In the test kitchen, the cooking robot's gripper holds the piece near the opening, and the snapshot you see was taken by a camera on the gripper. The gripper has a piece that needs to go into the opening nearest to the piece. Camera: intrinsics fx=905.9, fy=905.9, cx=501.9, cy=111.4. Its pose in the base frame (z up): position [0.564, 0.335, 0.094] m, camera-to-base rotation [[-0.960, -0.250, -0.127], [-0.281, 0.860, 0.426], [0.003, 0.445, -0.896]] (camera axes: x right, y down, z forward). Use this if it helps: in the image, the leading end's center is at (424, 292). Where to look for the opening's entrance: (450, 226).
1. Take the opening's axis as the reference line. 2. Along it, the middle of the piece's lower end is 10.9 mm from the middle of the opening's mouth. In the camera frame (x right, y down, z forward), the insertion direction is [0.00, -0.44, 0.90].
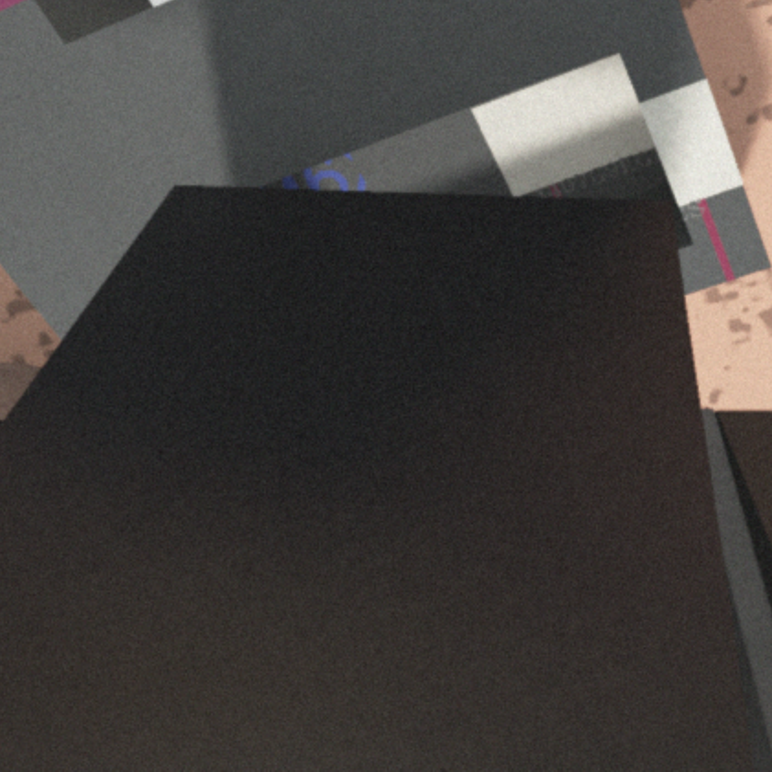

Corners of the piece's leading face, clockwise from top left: (174, 184), (671, 200), (654, 391), (216, 370)
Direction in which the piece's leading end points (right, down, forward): [0.08, -0.48, 0.88]
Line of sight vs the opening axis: 34 degrees
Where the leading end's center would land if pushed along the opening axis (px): (432, 226)
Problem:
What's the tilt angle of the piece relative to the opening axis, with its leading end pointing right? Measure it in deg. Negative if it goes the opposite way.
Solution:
5
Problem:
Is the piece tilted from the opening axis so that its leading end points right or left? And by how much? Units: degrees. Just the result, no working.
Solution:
Right, 5 degrees
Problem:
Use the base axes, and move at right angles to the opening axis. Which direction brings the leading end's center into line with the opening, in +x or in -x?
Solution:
-x
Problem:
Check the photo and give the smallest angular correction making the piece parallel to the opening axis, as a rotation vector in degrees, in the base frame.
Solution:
[3, -4, 0]
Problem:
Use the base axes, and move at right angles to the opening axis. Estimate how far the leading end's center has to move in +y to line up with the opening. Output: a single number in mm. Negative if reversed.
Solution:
-0.5
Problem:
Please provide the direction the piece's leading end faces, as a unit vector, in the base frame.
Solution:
[-0.07, -0.06, -1.00]
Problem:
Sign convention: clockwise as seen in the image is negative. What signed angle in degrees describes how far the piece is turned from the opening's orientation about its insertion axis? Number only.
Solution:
-22
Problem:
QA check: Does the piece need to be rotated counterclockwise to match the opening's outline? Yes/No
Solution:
Yes
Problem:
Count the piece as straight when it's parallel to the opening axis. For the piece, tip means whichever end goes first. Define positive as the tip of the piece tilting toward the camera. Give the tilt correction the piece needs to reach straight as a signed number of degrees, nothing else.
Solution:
-3
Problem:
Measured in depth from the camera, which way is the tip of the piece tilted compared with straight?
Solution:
Toward the camera
